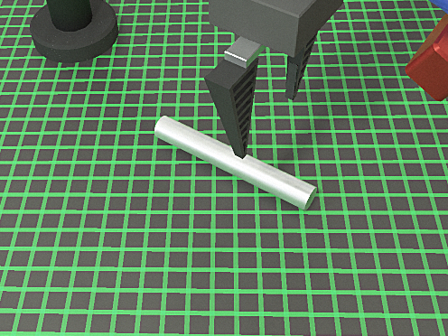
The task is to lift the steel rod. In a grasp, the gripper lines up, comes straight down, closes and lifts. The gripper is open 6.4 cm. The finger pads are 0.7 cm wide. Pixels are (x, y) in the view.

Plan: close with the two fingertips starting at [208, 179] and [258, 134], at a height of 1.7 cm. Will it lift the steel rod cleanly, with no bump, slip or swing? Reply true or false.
false
